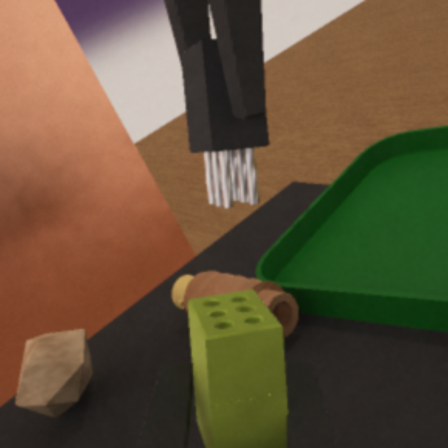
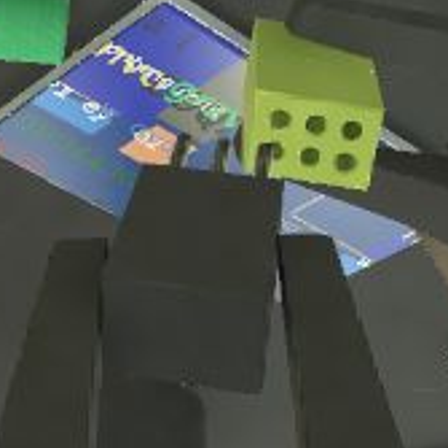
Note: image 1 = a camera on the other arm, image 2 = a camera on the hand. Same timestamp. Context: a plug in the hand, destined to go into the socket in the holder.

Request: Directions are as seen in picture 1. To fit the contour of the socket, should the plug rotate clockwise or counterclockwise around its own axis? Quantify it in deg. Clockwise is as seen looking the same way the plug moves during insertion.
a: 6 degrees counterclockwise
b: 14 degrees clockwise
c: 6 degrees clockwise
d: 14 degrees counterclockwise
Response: c
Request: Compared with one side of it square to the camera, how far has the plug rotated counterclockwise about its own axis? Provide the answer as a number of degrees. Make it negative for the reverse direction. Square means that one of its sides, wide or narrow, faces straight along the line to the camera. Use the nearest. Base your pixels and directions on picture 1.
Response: 18
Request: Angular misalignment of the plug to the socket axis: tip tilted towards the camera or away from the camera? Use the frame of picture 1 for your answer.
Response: towards
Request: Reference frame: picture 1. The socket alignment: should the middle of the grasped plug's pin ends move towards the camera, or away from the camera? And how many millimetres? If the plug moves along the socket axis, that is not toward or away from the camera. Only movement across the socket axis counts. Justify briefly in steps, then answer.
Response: Picture 1: tip at (233, 203), socket at (231, 310)
Picture 2: tip at (223, 163), socket at (312, 142)
Let g be the gap along the axis, d the offset away from picture 1's camera, and s the offset to the right in picture 1
s ≈ 1.7 mm
In picture 1 it looks 20.0 mm out along the axis: 0.93 g + 0.37 d = 20.0
In picture 2 it looks -11.4 mm across the axis (right is positive): -0.89 d + 0.46 s = -11.4
Solving: g = 16.1 mm, d = 13.7 mm
So: towards, 13.7 mm
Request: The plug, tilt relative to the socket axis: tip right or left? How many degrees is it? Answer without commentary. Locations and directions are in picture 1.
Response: right, 2 degrees
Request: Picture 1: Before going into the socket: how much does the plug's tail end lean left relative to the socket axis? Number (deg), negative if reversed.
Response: 2
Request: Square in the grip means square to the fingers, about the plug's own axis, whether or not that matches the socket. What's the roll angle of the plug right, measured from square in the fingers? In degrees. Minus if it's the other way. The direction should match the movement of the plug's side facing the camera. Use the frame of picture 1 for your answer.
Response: -3
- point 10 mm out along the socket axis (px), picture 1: (227, 255)
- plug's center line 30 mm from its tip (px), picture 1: (218, 51)
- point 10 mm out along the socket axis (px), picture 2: (317, 183)
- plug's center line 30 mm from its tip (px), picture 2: (183, 328)
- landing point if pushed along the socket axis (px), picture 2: (225, 99)
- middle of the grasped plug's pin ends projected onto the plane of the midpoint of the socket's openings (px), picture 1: (238, 282)
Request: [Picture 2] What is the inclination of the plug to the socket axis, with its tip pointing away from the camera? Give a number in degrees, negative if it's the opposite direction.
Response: 1
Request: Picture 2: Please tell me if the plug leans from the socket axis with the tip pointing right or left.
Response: right
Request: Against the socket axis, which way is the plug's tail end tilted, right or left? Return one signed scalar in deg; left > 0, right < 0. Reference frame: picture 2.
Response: 6
